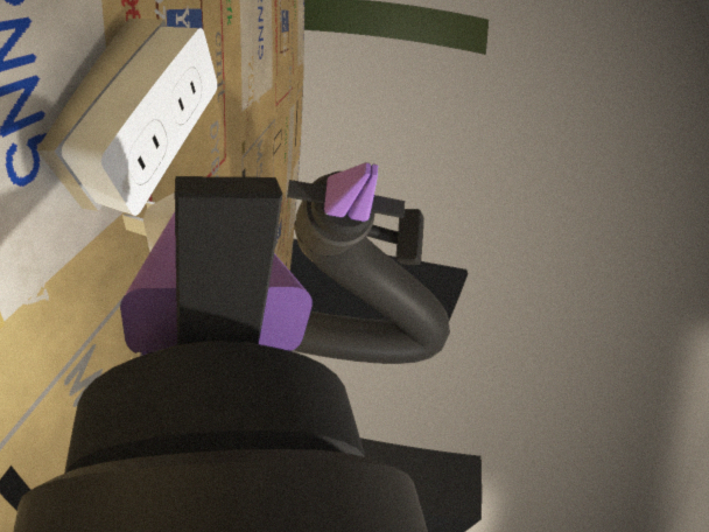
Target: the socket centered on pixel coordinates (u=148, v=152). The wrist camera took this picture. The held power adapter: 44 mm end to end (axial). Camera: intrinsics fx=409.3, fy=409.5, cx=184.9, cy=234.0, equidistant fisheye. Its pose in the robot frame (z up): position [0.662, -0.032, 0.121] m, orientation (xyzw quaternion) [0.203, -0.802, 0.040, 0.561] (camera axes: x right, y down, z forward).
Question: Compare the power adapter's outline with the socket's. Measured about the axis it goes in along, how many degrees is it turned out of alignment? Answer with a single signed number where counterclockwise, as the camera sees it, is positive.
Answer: -29 degrees

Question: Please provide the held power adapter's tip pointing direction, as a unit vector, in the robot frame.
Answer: [-0.28, -0.18, -0.94]

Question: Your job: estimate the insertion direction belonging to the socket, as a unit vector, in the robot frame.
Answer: [-0.02, -0.14, -0.99]

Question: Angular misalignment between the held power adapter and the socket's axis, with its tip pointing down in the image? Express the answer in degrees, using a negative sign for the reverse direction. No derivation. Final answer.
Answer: 3

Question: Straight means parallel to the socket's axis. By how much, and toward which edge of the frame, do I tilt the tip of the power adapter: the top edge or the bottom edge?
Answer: 3° toward the top edge

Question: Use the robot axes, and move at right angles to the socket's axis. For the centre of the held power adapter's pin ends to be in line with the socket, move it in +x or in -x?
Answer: -x

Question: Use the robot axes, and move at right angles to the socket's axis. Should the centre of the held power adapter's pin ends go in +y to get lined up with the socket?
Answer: No

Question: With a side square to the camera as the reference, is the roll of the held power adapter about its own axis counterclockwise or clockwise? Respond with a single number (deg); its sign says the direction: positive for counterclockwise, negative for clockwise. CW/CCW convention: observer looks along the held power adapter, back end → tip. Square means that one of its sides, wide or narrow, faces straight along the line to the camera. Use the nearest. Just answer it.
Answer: 36

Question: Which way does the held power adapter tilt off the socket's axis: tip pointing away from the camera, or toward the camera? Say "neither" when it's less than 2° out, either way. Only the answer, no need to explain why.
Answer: Away

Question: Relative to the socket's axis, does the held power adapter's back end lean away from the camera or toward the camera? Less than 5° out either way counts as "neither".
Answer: Toward

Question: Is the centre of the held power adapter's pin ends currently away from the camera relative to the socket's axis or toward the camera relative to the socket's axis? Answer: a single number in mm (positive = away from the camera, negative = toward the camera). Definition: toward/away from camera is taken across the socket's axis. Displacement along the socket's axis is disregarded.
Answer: -12

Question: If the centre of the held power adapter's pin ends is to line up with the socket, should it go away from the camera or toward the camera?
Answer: Away

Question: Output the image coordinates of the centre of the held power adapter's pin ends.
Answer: (136,214)

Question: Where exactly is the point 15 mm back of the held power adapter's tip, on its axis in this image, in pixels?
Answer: (162,222)

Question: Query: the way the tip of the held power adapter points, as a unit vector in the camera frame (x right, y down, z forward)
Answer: [-0.73, -0.21, 0.65]

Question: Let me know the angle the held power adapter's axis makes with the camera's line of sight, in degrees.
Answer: 42°

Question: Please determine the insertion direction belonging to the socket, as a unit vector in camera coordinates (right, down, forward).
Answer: [-0.86, -0.28, 0.42]
